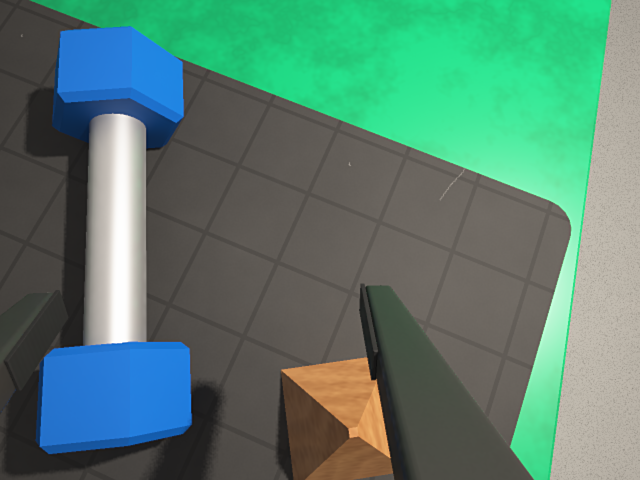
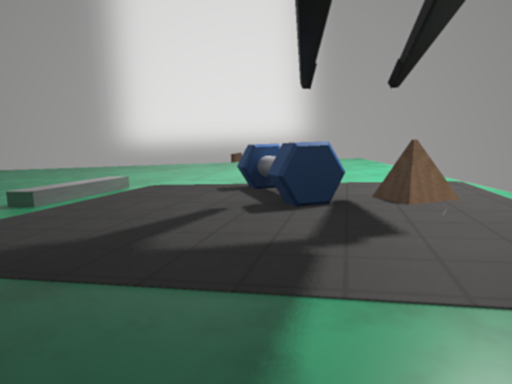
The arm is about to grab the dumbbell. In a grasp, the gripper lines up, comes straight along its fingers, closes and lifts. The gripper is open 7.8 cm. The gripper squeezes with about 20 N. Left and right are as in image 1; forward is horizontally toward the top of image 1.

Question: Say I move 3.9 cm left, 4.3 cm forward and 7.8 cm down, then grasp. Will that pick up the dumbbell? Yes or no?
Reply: Yes

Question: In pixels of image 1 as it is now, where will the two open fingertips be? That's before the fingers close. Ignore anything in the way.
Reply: [72, 229] and [251, 226]
